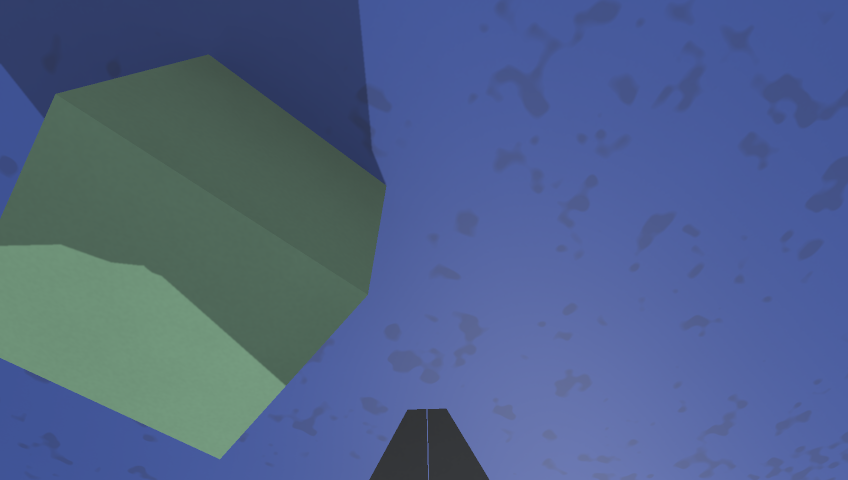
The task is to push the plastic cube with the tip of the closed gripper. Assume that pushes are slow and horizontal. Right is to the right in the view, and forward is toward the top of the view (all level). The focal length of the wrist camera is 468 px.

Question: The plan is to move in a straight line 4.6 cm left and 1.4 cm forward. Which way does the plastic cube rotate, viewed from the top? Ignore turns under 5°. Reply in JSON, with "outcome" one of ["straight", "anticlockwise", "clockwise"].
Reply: {"outcome": "clockwise"}
